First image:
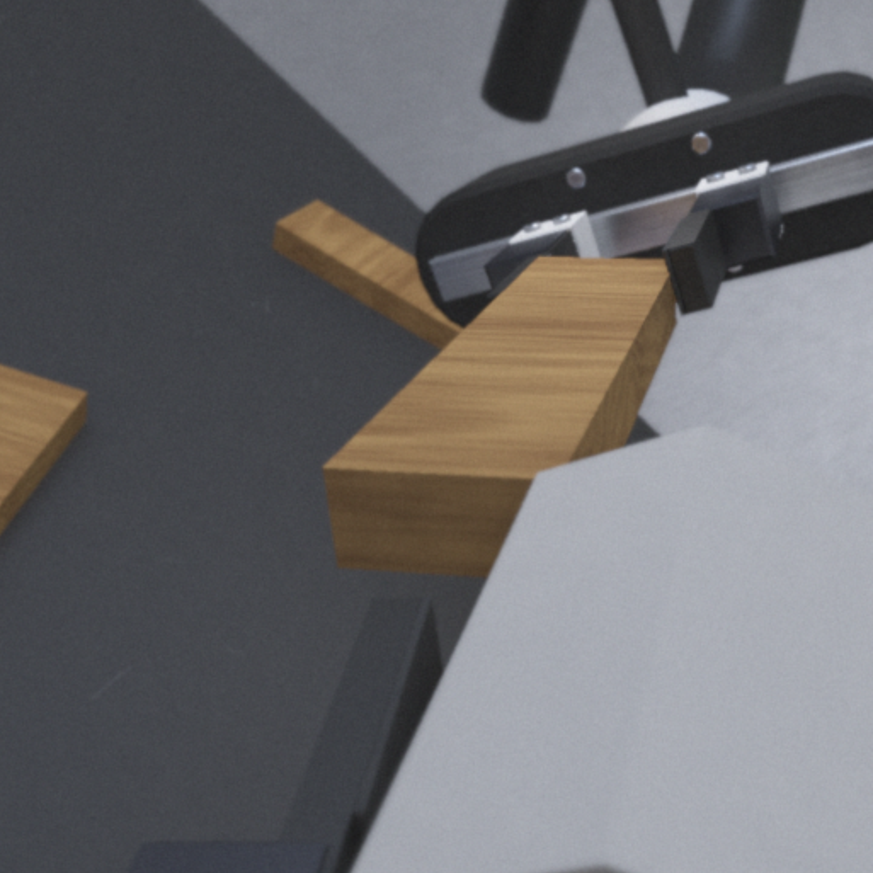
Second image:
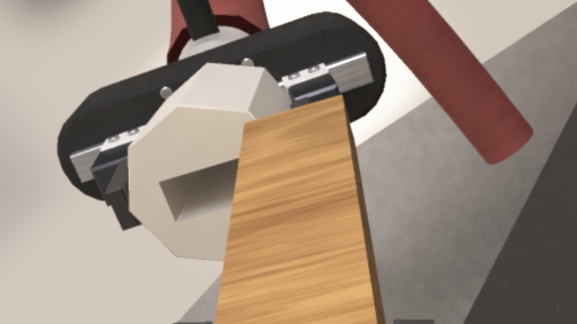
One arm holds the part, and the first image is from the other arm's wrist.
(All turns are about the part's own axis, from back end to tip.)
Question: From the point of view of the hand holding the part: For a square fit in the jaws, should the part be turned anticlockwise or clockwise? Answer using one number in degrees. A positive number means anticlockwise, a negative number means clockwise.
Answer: -16
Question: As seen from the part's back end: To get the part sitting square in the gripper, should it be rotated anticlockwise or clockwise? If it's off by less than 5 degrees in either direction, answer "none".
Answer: Clockwise
